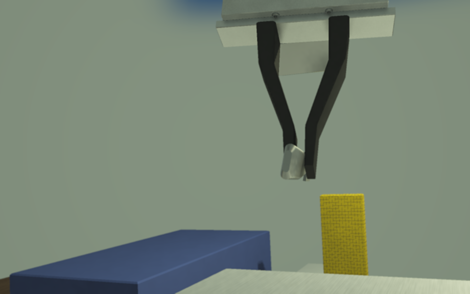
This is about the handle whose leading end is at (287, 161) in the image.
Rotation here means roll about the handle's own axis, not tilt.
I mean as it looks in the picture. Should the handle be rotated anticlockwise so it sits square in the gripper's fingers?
Yes
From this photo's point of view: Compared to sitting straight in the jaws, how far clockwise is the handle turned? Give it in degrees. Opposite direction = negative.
10
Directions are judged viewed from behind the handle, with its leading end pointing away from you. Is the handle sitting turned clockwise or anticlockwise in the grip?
Anticlockwise
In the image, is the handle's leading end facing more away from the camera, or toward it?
Toward
